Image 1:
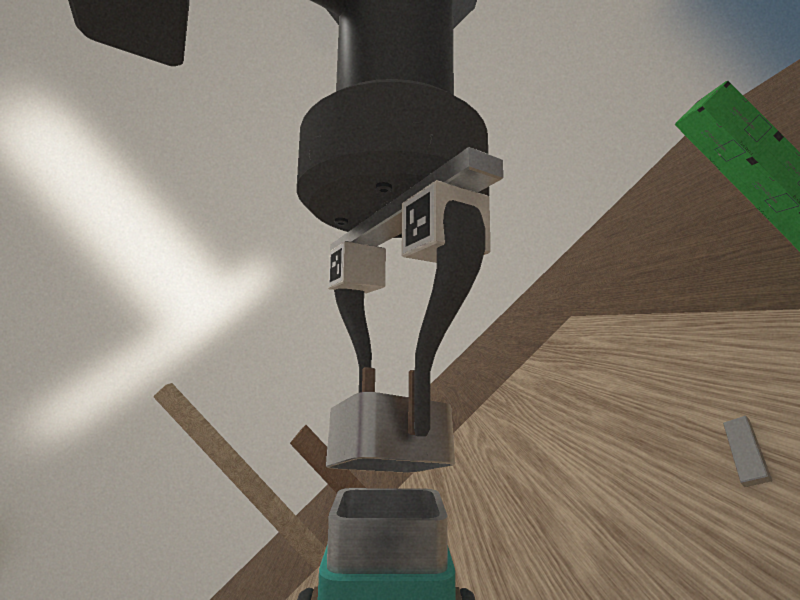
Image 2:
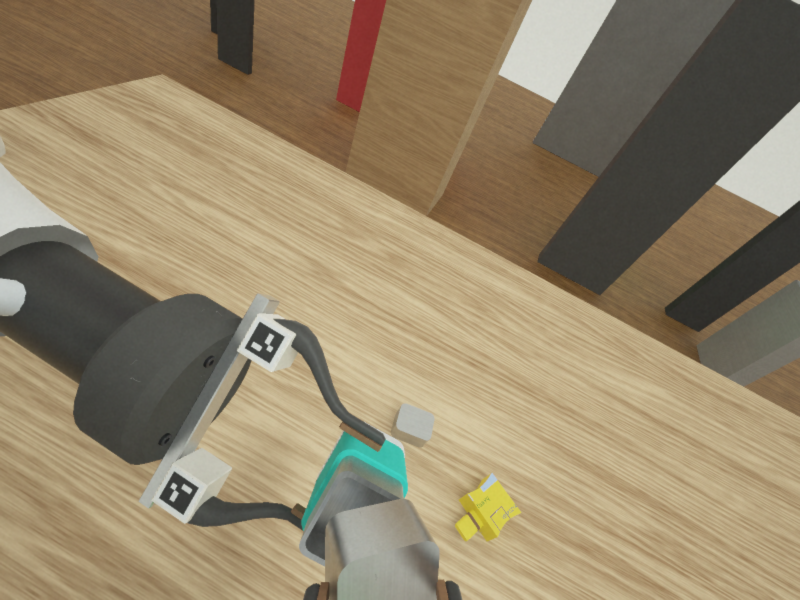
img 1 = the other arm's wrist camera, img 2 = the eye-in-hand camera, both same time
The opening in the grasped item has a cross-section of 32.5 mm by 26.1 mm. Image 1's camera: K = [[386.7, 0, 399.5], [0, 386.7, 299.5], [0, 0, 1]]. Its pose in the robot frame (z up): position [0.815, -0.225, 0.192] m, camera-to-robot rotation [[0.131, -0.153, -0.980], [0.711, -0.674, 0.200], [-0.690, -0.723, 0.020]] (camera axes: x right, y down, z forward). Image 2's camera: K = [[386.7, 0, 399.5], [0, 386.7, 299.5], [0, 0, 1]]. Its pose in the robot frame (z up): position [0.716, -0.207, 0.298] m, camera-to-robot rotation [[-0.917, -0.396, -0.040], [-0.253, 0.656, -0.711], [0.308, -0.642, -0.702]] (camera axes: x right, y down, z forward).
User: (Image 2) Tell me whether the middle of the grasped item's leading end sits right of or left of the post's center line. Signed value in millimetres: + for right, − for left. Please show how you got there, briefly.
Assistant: Leading end at (370, 554), post at (352, 526)
Gap along the axis ≈ 8.1 mm
Pushed straight on, it lands at (371, 538)
Its miss has a component of 20.5 px right
Scale that way ≈ 3.01 px/mm
Offset = 20.5 / 3.01 = 6.8 mm
Answer: +6.8
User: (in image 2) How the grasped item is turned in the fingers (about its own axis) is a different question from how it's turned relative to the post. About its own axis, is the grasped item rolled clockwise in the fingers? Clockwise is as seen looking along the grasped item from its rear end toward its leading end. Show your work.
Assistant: Across its leading end, its midline runs from (324, 566) to (412, 543)
Square in the fingers, that would run from (324, 567) to (412, 542)
So it's rolled about 2° clockwise
Answer: Yes
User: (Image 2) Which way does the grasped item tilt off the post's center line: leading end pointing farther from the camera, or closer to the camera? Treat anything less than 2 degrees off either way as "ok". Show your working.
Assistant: Leading end at (370, 554)
10 mm back along its center line: (380, 581)
If it were straight, that would be at (369, 577)
The difference has a component of 4.6 px farther from the camera
At about 3.47 px/mm, that's 4.6 / 3.47 = 1.3 mm
Its rear end leans asin(1.3 / 10) = 7° that way, so its leading end points closer to the camera
Answer: Closer
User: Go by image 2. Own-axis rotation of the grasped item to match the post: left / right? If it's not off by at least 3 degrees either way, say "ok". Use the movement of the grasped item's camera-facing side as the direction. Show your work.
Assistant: Across its leading end, its midline runs from (324, 566) to (412, 543)
Matched to the post, that would run from (331, 544) to (406, 563)
So it's rolled about 29° left
Answer: Right
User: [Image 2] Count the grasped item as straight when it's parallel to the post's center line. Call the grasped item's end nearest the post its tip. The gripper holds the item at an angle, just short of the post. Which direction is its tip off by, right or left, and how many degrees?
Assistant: Left, 19 degrees
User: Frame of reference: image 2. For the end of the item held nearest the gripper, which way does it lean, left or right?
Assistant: right
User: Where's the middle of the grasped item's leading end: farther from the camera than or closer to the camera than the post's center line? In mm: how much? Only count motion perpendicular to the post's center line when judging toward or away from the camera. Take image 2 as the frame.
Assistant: Farther, 3.3 mm
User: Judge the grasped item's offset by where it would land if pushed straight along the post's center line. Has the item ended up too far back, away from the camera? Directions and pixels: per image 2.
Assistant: Yes
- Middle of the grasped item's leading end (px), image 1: (390, 466)
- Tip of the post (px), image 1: (388, 502)
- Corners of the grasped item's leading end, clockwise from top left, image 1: (320, 468), (359, 456), (462, 464), (412, 473)
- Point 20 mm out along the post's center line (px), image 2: (346, 569)
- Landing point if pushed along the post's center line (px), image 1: (389, 493)
